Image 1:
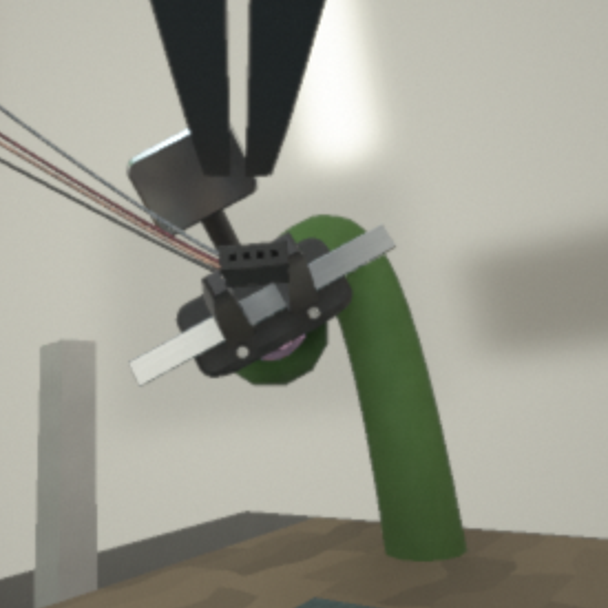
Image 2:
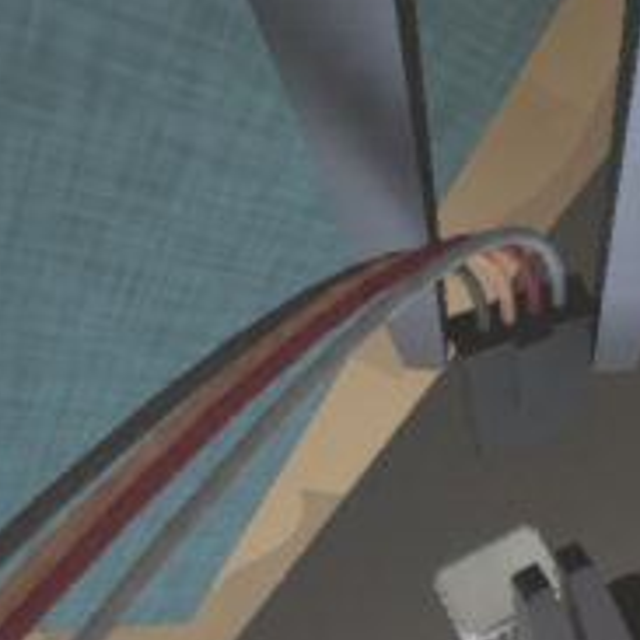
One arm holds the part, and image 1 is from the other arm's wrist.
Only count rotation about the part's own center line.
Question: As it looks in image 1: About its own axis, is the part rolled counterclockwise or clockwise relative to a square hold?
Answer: Clockwise
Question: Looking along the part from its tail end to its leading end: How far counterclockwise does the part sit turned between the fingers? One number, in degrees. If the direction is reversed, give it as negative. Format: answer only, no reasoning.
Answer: 23
